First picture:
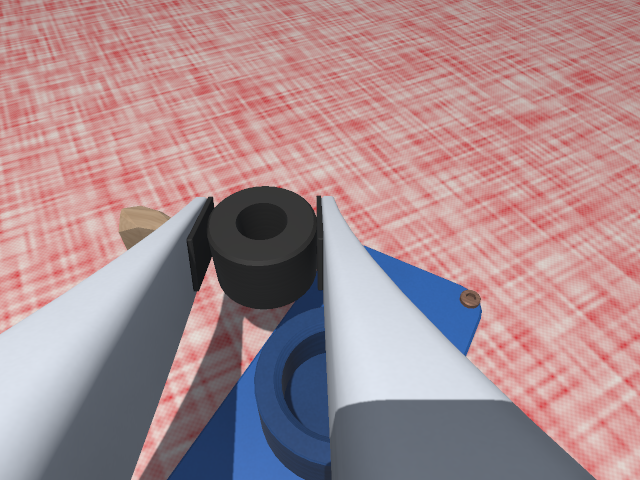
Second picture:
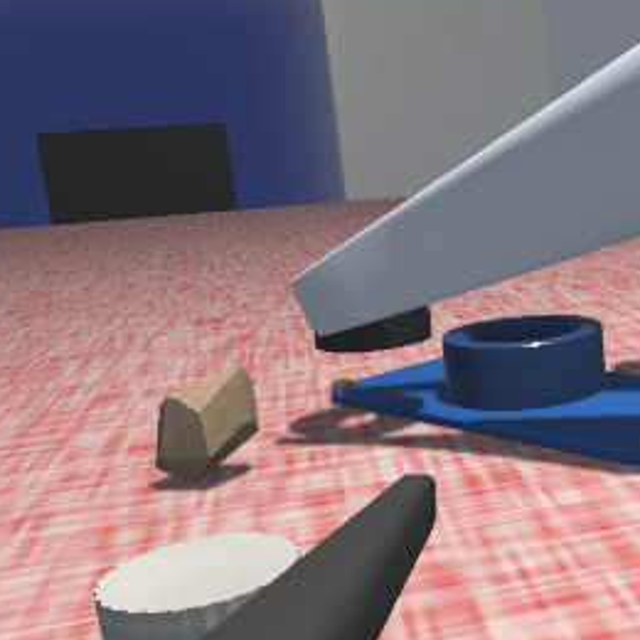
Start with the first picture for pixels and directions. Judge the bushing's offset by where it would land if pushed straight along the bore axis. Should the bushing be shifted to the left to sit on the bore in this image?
No

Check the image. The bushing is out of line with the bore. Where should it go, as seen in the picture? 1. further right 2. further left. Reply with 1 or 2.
1

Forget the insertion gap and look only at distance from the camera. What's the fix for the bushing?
Move it toward the camera.

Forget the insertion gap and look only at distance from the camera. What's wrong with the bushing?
Too far from the camera.

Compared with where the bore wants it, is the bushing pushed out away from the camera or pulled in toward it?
Pushed out
